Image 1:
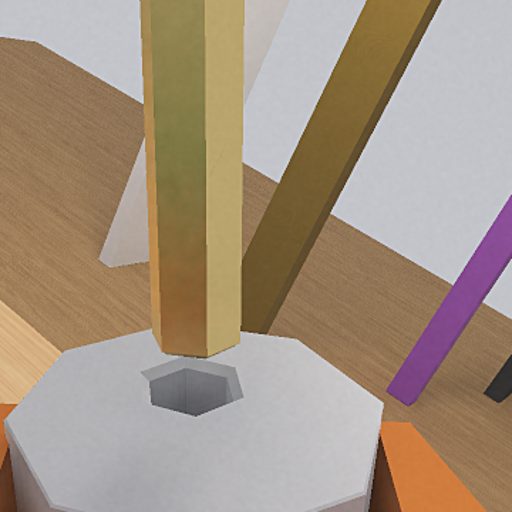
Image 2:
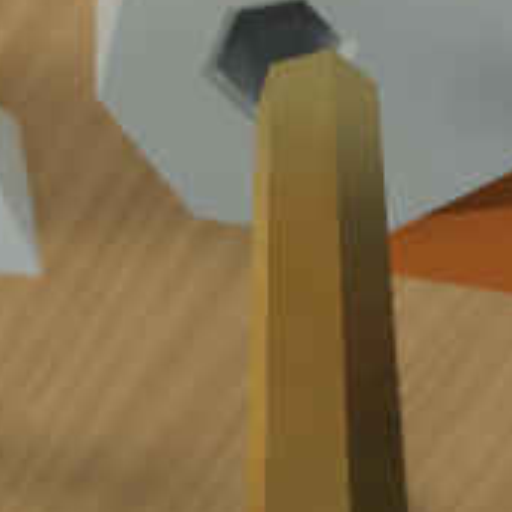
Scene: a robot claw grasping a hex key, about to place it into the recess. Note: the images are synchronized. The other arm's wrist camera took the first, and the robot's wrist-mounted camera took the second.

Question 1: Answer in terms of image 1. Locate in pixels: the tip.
(195, 342)
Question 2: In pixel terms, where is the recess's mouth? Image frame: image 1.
(190, 384)
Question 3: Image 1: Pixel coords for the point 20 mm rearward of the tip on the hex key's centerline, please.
(192, 152)
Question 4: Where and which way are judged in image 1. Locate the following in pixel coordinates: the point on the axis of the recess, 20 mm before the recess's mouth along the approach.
(189, 215)
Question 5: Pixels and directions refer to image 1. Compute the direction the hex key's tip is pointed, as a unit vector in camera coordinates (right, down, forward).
[0.07, 0.91, 0.41]
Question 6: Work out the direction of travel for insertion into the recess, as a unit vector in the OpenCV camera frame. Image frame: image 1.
[0.07, 0.87, 0.49]
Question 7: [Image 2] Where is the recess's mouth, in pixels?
(279, 59)
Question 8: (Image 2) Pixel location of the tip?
(315, 95)
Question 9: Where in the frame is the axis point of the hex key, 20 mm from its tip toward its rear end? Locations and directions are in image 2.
(319, 261)
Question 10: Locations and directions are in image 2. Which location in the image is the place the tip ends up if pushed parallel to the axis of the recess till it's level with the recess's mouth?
(307, 50)
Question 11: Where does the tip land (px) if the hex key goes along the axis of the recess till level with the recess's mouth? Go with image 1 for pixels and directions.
(195, 395)
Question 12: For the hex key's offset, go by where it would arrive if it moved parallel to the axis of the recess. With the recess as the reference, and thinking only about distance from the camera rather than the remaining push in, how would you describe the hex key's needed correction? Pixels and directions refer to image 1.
Further from the camera
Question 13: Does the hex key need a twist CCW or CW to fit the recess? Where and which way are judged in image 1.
It needs an 8° twist CW.
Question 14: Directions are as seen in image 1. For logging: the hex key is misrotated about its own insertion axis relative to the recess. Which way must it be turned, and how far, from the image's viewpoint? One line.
clockwise 8 degrees
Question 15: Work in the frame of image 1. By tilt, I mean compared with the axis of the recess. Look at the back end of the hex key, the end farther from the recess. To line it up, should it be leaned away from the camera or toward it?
Toward it
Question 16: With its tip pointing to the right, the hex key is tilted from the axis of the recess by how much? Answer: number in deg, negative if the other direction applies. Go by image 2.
5
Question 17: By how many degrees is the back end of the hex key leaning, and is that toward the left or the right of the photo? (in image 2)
5°, toward the left.
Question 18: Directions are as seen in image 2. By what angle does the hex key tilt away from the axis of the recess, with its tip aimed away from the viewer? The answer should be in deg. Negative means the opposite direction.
0
